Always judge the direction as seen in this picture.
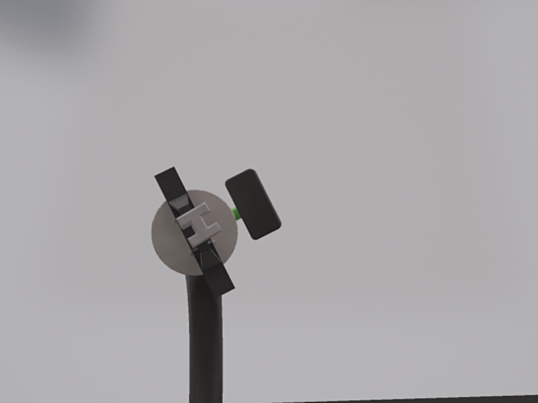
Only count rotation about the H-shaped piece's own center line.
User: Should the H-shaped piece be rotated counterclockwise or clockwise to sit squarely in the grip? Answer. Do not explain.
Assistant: clockwise
